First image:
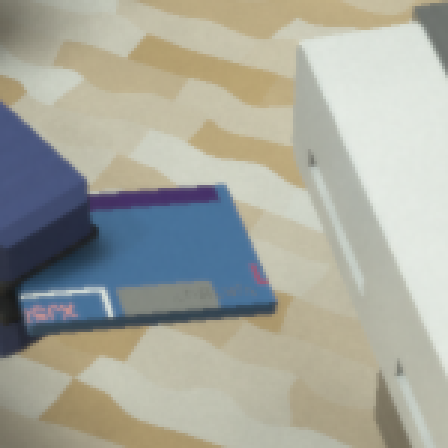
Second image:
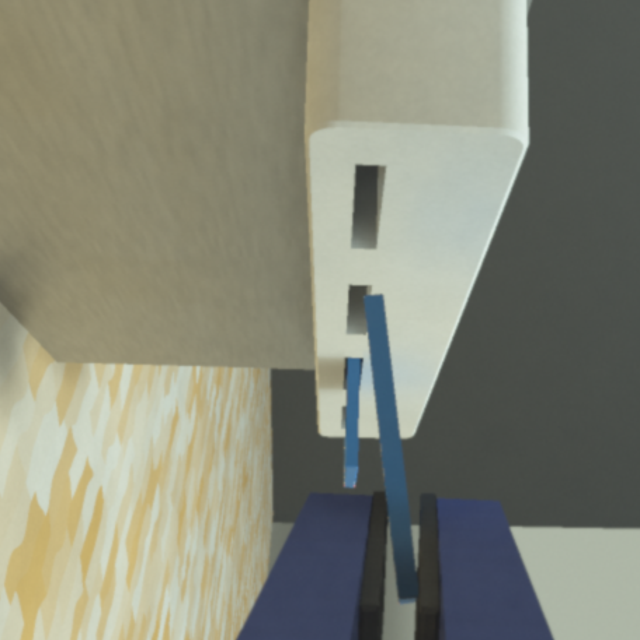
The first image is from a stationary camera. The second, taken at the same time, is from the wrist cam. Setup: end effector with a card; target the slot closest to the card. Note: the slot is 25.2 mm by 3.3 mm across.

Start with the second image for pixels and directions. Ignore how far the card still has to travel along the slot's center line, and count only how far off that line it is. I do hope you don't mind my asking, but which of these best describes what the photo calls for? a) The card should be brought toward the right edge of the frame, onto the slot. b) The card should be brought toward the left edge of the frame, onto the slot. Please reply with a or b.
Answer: b
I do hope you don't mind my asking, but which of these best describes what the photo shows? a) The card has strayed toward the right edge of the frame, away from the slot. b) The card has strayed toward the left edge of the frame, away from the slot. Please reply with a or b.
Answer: a
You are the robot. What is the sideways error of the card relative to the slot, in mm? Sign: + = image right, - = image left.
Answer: +1.3 mm
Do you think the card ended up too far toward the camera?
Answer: No
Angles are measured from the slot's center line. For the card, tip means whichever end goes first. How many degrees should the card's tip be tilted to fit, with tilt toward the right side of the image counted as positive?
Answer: 7°
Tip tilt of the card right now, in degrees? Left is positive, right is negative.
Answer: +7°
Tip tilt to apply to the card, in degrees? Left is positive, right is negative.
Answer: -7°
